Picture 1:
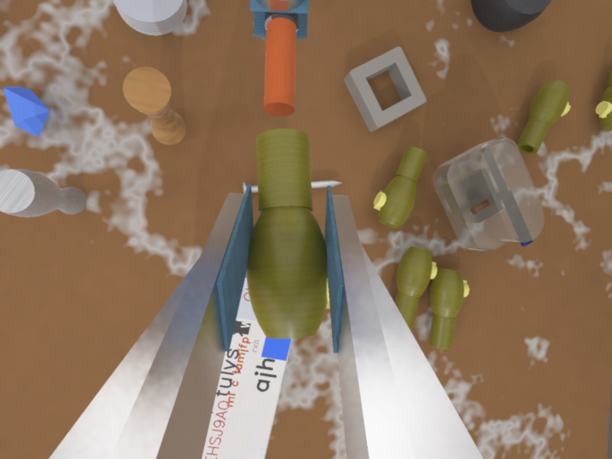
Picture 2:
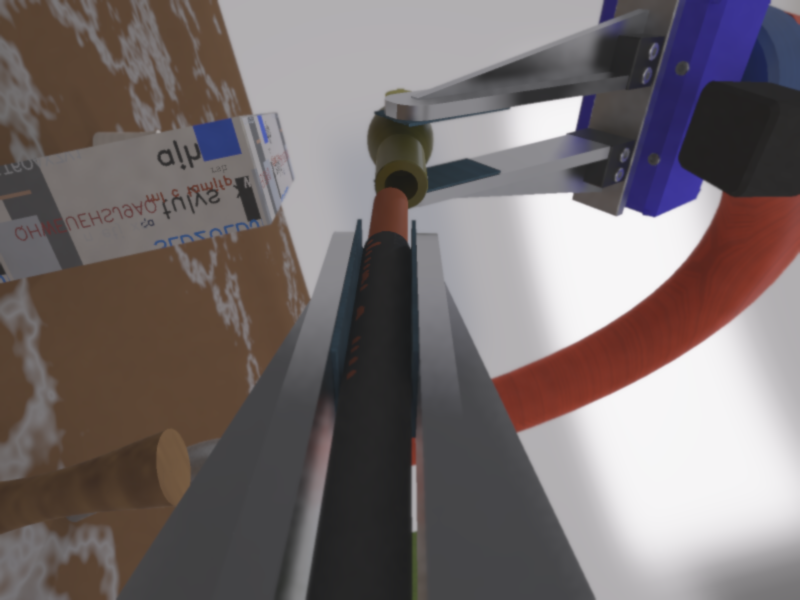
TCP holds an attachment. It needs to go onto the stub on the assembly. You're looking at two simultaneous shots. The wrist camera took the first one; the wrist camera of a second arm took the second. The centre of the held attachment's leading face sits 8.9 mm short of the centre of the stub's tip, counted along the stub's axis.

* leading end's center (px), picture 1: (282, 138)
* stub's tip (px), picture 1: (279, 109)
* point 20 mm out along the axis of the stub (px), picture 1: (277, 182)
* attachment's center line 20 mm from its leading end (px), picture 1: (285, 214)
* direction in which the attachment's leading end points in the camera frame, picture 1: [-0.05, -0.99, 0.14]
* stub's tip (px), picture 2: (390, 204)
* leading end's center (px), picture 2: (401, 186)
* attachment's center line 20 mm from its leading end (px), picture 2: (400, 156)
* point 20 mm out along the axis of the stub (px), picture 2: (392, 175)
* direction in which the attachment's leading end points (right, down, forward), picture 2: [0.01, 0.60, -0.80]
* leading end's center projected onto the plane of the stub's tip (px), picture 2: (400, 199)
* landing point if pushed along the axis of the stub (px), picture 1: (283, 105)
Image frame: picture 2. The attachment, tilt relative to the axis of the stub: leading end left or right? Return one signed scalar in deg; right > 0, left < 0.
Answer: 1
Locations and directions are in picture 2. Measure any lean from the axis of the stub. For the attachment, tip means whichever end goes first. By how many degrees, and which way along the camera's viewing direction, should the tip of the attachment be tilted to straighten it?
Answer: 4° toward the camera
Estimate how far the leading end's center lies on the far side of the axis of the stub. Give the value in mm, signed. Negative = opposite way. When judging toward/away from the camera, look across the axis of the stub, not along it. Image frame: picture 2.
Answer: -1
